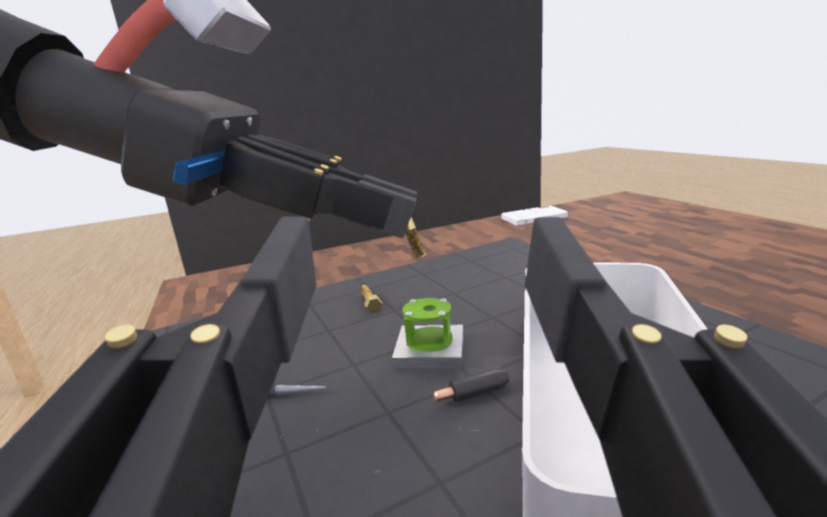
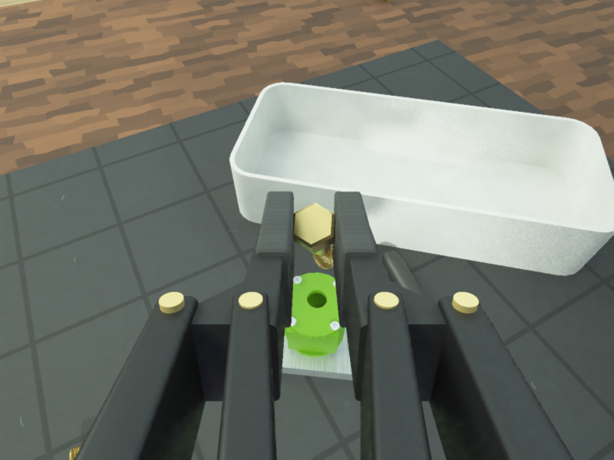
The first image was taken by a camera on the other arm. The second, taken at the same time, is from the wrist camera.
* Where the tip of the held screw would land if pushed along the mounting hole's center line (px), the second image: x=323, y=305
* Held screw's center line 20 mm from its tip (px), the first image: x=408, y=227
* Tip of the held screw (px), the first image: x=420, y=256
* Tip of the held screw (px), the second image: x=326, y=259
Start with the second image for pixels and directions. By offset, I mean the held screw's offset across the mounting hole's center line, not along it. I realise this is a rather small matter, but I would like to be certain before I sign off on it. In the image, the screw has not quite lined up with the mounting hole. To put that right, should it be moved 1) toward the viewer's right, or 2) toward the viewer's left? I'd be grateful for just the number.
2
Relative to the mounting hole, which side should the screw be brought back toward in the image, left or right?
Left
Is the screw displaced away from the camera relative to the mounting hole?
No
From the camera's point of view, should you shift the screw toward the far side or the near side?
The far side
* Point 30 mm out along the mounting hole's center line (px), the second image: x=318, y=262
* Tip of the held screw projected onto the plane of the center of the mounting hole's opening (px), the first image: x=424, y=310
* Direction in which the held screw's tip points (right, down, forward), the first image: [0.37, 0.91, 0.16]
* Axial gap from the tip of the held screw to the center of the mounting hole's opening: 37.3 mm
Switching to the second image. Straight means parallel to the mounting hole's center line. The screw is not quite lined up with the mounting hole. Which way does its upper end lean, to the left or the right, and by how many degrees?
To the left, 7°
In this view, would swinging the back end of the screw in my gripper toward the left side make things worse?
Yes
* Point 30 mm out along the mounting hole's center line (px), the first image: x=426, y=265
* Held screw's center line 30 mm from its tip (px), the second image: x=316, y=232
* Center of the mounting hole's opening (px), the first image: x=429, y=308
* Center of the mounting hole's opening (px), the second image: x=317, y=298
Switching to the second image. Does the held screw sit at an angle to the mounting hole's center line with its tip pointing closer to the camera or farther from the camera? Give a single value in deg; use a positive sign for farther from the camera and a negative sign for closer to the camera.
18
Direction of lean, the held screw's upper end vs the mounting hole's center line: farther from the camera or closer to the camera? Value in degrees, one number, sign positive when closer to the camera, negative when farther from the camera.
18
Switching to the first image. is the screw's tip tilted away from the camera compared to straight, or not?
no
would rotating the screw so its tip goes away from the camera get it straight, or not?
yes
